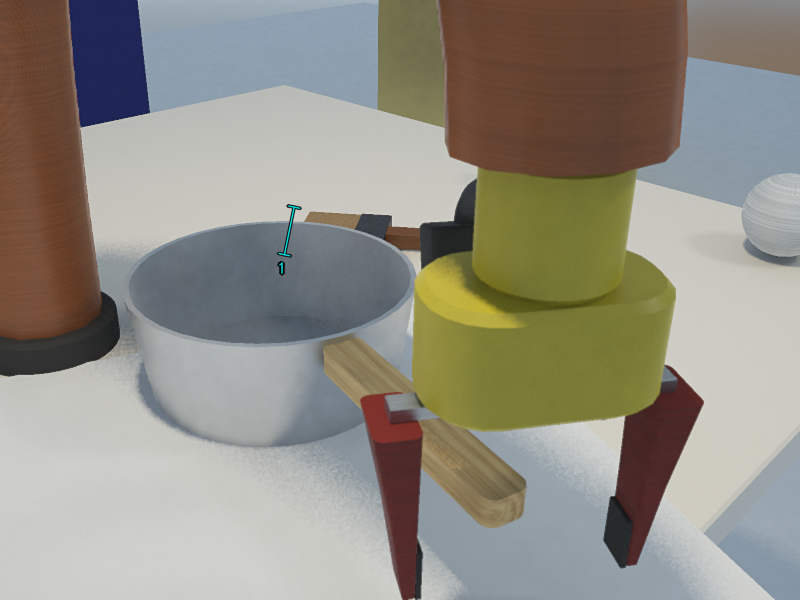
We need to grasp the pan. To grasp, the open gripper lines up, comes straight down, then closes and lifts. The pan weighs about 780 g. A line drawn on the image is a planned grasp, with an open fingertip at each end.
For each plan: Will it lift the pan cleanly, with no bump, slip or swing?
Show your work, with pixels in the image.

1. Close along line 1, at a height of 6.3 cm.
Open fingertips: [294, 207] and [284, 254]
Way in: clear.
The fingers overlap it by 0.6 cm from their tips.
Width at the pads: 0.3 cm
Once gripped, the pads press on it about 5° from head-on.
Weight: about 780 g
Center of mass: [281, 345], 8.9 cm horizontally from the middle of where it's gripped
That's more twist than the pads can resist.
Answer: No.
